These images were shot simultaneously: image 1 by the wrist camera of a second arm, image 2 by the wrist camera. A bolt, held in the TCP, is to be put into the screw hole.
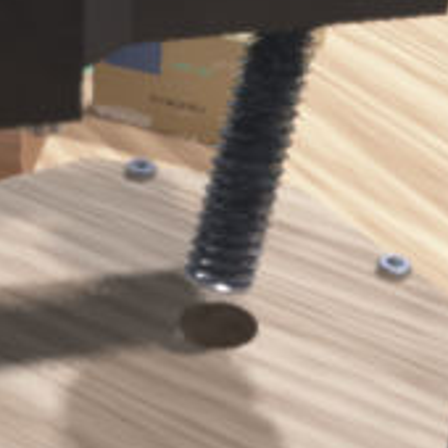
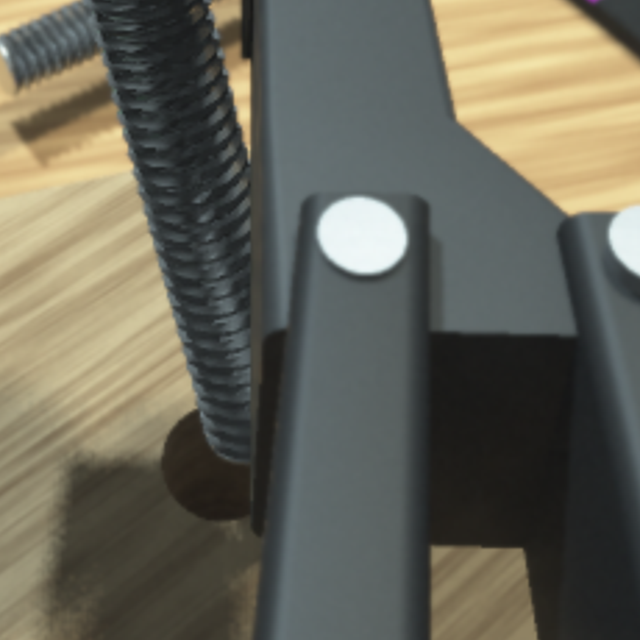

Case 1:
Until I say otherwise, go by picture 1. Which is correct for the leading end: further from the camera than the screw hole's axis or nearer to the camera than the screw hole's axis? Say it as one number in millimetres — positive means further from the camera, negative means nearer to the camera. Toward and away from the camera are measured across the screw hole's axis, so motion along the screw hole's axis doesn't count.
-3.8
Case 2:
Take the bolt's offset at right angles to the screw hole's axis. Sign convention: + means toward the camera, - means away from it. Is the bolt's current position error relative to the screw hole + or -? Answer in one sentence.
The error is +.
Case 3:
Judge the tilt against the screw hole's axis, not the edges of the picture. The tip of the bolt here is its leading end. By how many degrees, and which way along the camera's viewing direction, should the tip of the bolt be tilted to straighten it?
19° away from the camera
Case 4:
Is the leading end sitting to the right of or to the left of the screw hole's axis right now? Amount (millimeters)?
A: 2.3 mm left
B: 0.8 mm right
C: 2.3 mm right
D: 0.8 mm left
D
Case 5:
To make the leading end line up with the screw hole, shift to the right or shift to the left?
Right
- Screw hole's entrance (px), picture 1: [218, 324]
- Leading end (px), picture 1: [216, 282]
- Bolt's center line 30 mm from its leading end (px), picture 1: [276, 57]
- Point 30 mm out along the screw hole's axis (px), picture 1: [237, 132]
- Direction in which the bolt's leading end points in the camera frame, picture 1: [-0.24, 0.92, 0.30]
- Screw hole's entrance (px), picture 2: [221, 460]
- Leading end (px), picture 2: [259, 424]
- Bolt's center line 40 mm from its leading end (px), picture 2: [157, 33]
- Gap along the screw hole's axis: 9.7 mm
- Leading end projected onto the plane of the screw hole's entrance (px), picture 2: [255, 484]
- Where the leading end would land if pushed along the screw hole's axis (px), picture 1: [211, 340]
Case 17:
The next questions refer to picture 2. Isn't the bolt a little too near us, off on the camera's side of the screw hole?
Yes
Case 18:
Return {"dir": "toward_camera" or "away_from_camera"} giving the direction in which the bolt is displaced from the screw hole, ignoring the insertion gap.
{"dir": "toward_camera"}
